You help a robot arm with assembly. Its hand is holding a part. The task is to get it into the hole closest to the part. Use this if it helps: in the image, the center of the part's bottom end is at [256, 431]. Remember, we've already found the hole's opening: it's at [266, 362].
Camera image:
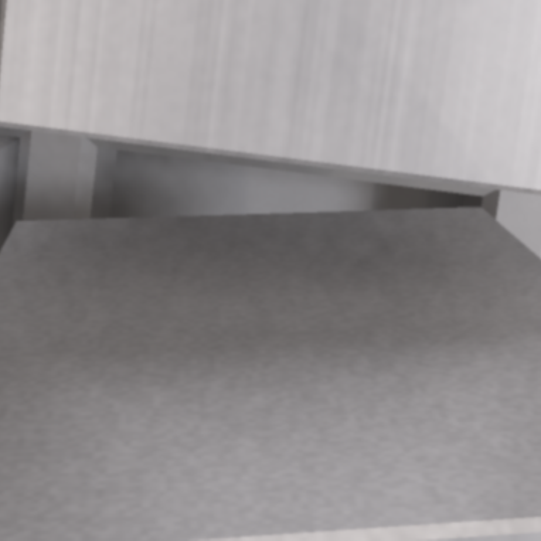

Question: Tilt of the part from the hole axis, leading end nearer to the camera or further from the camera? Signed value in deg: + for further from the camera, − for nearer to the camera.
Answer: 0
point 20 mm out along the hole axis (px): [258, 416]
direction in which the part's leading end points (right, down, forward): [-0.13, -0.15, 0.98]
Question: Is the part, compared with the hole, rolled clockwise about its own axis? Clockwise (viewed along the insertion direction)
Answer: no
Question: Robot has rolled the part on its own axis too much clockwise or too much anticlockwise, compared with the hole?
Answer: anticlockwise
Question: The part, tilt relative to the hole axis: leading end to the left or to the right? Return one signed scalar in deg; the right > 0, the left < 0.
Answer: -8
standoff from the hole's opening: 25.2 mm
